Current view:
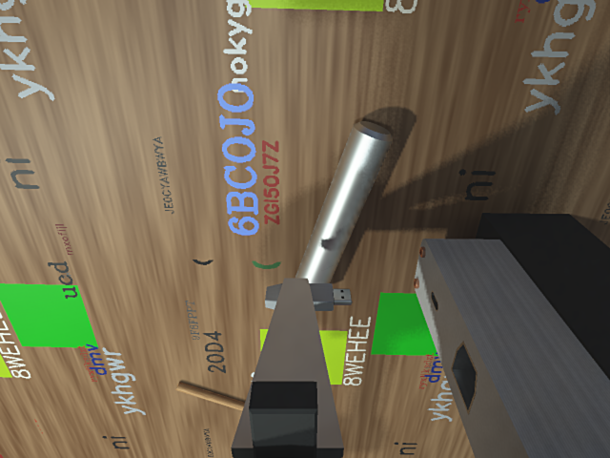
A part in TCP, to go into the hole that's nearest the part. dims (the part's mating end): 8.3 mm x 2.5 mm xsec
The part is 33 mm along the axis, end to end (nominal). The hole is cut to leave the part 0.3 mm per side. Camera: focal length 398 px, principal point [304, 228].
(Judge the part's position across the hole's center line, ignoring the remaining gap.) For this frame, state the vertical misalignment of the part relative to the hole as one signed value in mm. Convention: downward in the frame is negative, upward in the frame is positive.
+1.1 mm
